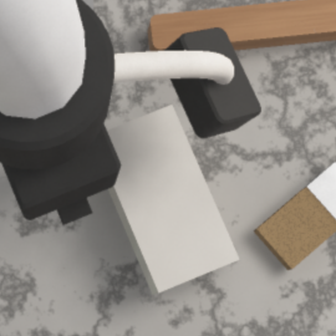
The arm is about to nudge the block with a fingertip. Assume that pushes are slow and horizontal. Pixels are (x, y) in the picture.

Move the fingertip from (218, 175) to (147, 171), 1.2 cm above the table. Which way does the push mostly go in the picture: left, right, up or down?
left

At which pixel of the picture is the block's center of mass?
(162, 201)

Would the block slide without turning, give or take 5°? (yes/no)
no
